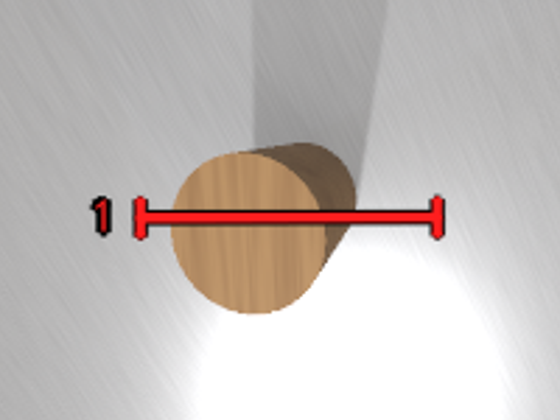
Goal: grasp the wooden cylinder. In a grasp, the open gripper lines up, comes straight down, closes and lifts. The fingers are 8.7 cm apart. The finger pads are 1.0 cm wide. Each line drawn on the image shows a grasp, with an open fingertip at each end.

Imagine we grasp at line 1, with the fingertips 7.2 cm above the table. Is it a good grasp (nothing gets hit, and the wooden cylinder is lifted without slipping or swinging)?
Yes.
